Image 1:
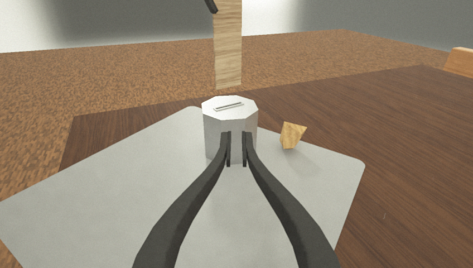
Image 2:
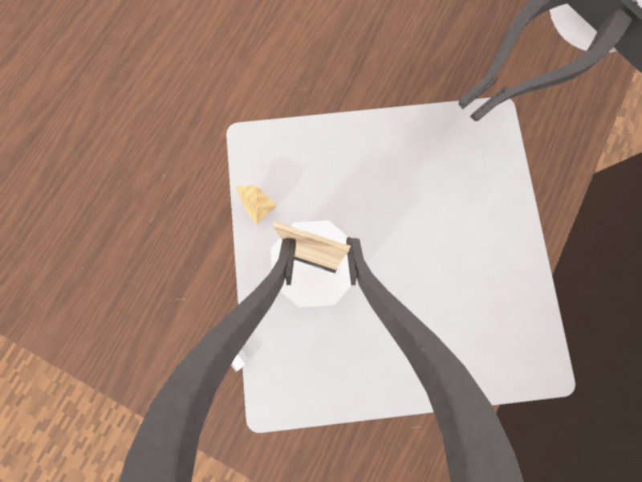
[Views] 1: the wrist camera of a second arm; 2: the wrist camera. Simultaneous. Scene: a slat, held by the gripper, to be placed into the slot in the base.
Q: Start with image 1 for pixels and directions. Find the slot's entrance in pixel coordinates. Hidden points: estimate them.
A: (228, 105)
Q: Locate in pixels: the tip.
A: (228, 86)
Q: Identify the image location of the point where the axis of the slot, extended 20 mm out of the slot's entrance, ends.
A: (228, 88)
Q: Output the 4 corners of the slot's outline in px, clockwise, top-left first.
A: (214, 107), (240, 101), (242, 102), (216, 109)
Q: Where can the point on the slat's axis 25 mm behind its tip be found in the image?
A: (228, 64)
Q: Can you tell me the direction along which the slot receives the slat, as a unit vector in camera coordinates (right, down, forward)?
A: [-0.01, 0.85, 0.52]
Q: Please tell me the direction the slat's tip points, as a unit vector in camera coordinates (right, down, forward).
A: [-0.01, 0.85, 0.52]
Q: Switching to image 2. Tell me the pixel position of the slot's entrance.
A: (314, 263)
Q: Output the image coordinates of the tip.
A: (314, 260)
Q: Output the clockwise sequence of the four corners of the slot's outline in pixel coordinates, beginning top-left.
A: (293, 253), (337, 267), (335, 273), (291, 258)
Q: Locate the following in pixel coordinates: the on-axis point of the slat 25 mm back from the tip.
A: (313, 256)
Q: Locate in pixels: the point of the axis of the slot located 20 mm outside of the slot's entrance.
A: (314, 260)
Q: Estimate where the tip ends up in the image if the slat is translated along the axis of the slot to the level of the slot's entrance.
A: (314, 264)
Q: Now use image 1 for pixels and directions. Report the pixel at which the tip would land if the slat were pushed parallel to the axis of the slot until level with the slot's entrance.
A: (228, 105)
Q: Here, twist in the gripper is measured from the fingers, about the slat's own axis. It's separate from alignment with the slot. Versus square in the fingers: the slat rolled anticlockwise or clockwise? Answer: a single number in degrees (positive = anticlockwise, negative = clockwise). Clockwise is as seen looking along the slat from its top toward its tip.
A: -18.6
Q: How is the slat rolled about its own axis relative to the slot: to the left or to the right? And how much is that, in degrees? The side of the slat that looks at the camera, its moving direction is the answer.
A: 0.0°
